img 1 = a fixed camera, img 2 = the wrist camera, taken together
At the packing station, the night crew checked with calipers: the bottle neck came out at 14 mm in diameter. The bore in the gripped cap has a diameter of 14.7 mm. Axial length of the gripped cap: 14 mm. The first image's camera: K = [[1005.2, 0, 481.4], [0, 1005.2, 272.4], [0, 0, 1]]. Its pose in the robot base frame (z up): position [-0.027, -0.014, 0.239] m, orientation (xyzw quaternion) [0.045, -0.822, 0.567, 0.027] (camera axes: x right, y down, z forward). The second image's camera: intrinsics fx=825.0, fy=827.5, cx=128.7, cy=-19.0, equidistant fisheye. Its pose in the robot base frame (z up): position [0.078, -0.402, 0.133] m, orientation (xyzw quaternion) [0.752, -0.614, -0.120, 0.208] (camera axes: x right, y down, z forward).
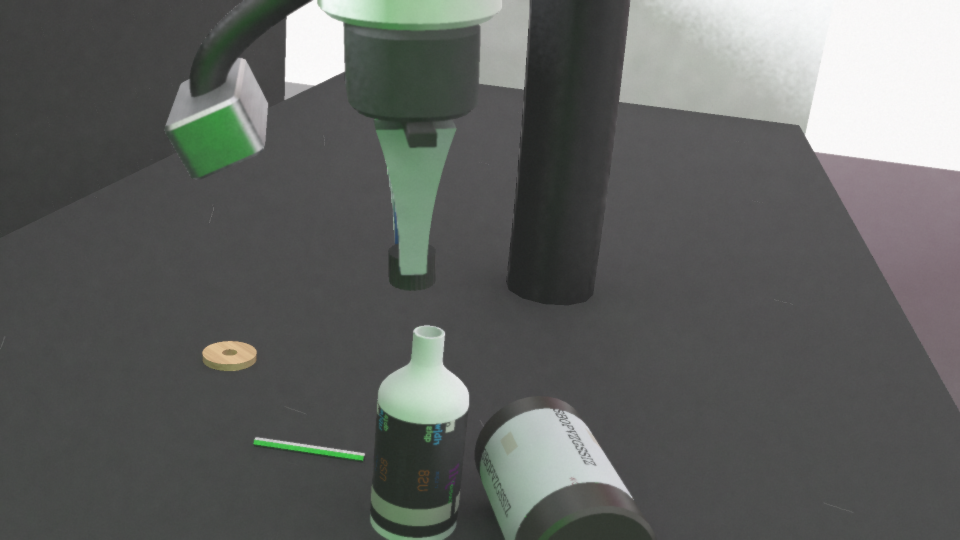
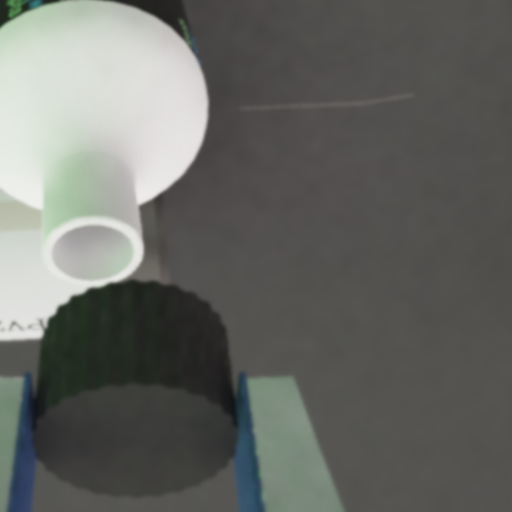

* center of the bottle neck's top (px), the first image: (429,331)
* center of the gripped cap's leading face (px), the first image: (412,280)
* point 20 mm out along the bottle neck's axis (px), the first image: (432,290)
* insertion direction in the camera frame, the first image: [-0.10, 0.93, 0.35]
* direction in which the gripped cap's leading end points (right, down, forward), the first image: [-0.03, 0.90, 0.44]
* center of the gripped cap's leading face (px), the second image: (134,344)
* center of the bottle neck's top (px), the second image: (92,253)
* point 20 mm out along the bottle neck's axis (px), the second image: (100,370)
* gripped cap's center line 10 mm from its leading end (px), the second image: (135,414)
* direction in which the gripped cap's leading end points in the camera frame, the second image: [0.00, -0.39, 0.92]
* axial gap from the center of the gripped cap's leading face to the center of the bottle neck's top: 23 mm
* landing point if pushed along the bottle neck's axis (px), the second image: (120,206)
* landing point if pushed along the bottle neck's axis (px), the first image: (408,327)
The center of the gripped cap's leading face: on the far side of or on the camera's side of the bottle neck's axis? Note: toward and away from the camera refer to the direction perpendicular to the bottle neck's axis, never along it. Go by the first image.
far side
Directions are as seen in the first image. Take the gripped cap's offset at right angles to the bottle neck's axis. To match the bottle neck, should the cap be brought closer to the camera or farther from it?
Closer
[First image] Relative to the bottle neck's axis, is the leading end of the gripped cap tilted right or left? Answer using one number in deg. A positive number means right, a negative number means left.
4
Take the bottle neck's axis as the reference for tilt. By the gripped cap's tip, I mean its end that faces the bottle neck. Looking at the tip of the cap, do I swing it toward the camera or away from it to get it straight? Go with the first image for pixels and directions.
Toward
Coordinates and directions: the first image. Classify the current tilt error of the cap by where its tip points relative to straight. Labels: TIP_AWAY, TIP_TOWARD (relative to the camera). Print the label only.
TIP_AWAY
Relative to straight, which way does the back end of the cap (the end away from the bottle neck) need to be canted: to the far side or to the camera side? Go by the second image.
Far side
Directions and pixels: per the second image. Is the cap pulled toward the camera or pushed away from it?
pulled
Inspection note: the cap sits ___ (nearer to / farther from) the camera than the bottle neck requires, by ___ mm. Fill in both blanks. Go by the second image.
Nearer to, 9 mm
